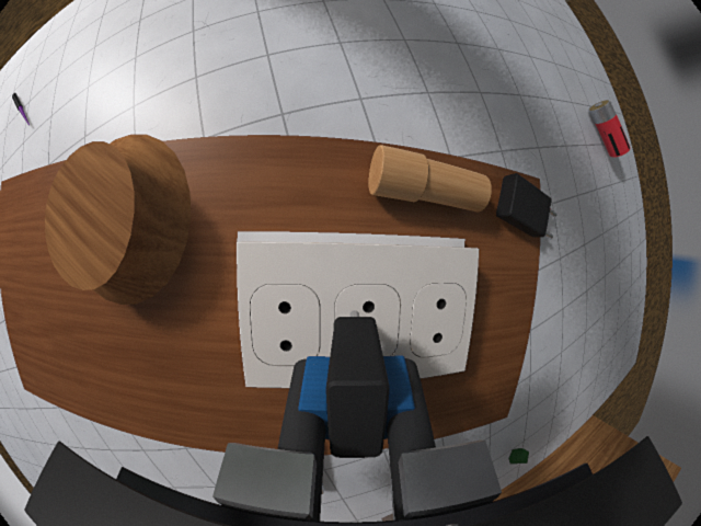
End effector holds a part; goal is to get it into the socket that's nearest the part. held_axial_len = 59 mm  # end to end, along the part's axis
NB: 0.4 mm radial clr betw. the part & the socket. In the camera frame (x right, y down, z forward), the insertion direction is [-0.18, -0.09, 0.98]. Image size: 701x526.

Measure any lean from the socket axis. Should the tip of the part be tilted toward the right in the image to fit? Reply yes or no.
no

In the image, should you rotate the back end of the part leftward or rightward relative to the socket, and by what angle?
Rightward, 10°

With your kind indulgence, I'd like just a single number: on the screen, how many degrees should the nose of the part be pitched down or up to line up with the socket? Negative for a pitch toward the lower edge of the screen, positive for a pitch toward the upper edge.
-7°

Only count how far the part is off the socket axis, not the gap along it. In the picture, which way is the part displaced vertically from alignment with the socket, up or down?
Down
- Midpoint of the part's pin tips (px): (354, 332)
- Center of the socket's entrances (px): (367, 325)
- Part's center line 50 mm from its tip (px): (356, 405)
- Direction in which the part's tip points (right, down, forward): [0.00, -0.21, 0.98]
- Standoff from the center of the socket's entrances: 4 mm
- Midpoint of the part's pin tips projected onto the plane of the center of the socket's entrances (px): (352, 330)
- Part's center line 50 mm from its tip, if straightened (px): (386, 387)
